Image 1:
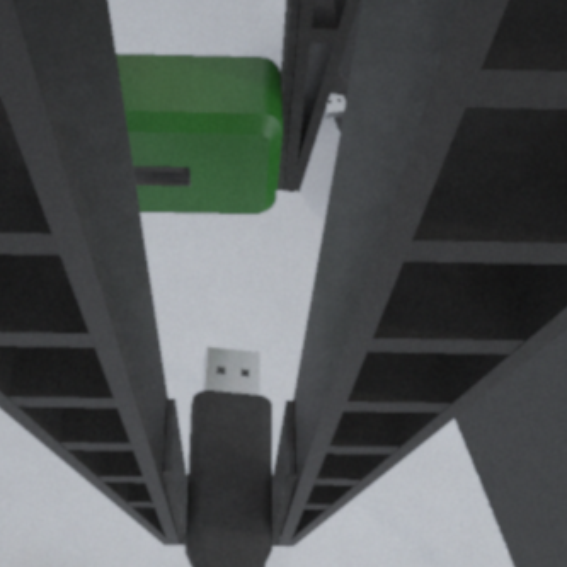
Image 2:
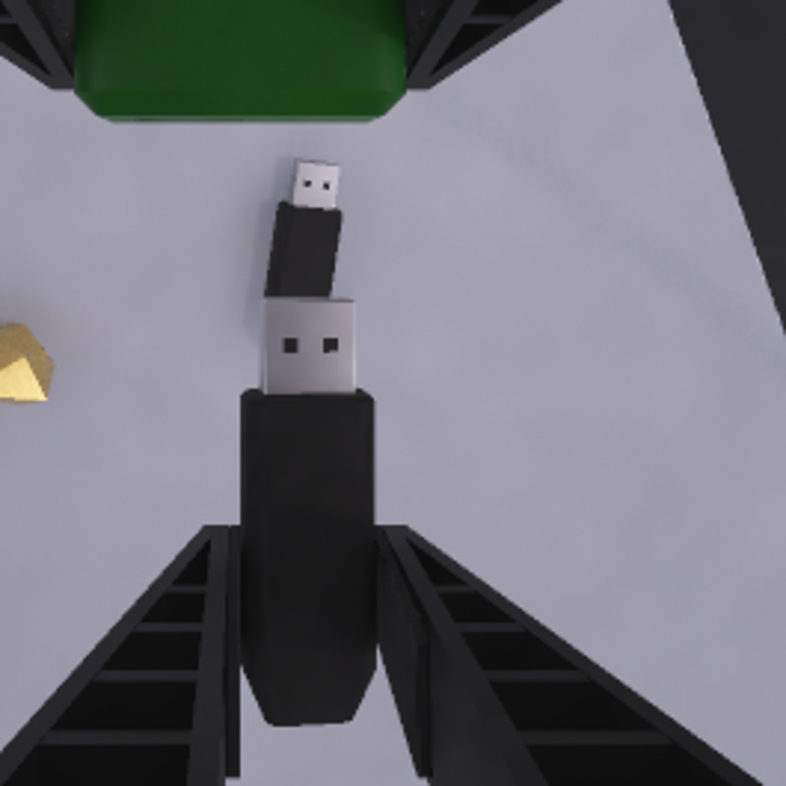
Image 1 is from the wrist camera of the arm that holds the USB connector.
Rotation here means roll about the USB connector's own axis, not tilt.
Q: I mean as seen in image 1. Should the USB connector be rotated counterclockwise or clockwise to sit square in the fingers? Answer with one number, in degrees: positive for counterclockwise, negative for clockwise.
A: +9
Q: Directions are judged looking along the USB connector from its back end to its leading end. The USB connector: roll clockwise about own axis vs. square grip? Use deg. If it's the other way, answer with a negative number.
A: +9
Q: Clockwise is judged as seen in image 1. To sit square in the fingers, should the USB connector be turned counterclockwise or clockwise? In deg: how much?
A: Counterclockwise, 9 degrees
